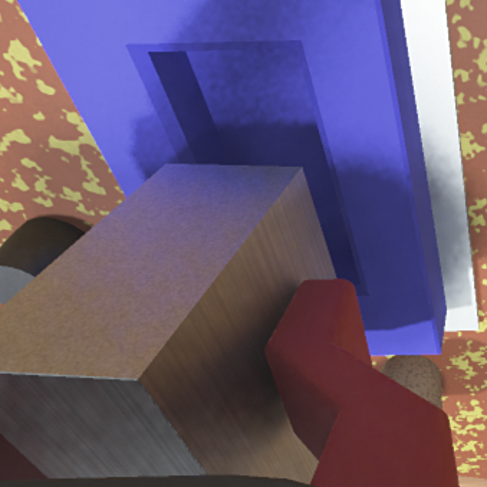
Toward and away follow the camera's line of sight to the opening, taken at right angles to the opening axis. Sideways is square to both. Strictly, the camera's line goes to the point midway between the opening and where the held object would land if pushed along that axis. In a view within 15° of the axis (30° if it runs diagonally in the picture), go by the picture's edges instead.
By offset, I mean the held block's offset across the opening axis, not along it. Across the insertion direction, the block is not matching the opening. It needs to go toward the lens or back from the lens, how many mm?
Toward the lens, 12 mm.
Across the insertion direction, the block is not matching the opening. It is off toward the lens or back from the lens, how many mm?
Back from the lens, 12 mm.
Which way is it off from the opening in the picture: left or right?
Right
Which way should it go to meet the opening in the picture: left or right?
Left
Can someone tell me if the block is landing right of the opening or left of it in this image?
It's landing right of it.
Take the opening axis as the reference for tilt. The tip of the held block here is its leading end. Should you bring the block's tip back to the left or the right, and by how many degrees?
The left, 4.0°
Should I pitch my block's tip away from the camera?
Yes.
